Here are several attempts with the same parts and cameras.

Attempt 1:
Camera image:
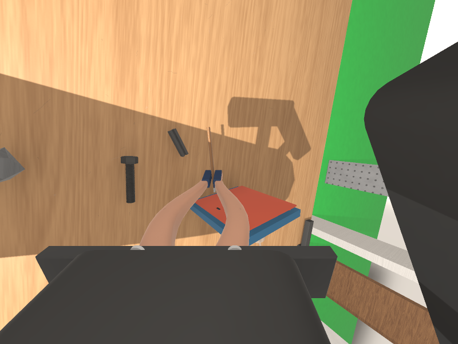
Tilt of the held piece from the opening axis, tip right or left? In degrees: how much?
0°
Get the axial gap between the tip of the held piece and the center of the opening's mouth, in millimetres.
21 mm

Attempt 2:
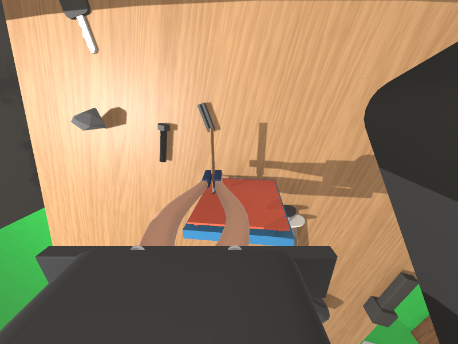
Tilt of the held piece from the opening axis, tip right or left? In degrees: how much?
0°
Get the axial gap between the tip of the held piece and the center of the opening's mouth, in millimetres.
1 mm

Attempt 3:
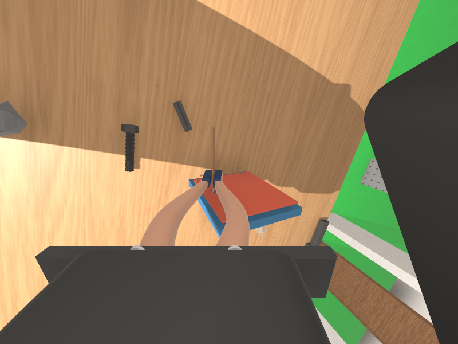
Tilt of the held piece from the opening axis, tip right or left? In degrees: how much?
Left, 1°
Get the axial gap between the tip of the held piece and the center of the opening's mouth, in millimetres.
0 mm

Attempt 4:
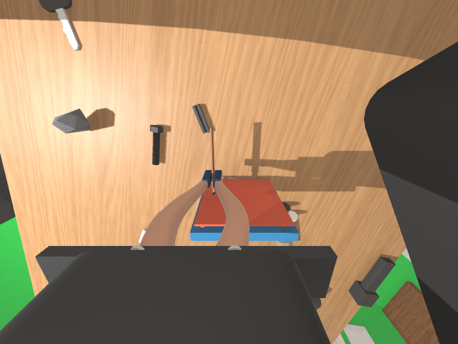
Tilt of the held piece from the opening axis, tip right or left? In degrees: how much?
0°
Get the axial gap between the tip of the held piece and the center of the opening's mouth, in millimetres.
3 mm

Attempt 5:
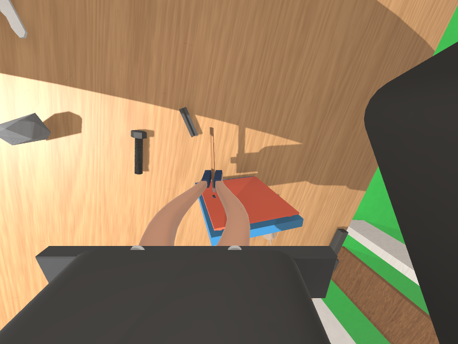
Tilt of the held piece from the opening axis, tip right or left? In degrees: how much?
0°
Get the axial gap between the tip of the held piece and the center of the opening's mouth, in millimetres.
6 mm

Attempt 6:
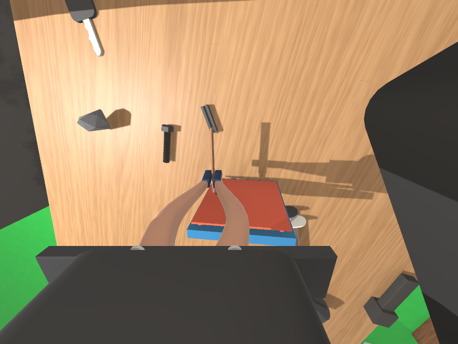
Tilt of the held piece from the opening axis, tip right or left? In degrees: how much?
0°
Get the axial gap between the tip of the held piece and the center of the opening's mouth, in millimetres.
3 mm

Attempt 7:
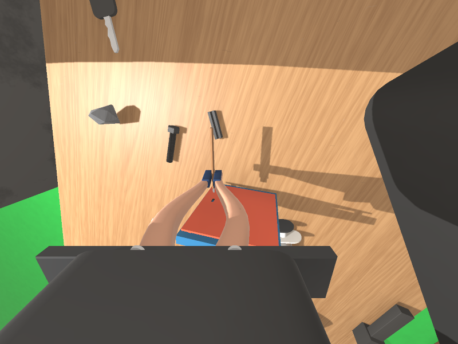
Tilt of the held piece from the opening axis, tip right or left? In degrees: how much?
Right, 5°
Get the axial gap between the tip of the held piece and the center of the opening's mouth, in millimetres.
10 mm

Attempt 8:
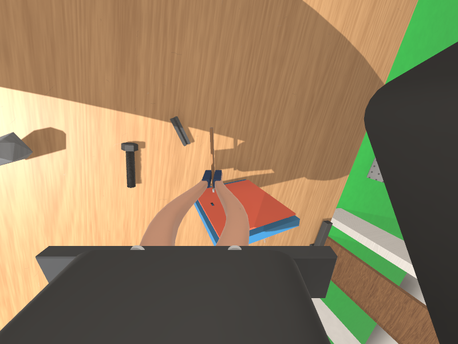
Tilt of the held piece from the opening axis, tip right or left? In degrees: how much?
Left, 2°
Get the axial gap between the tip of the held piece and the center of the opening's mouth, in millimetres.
14 mm
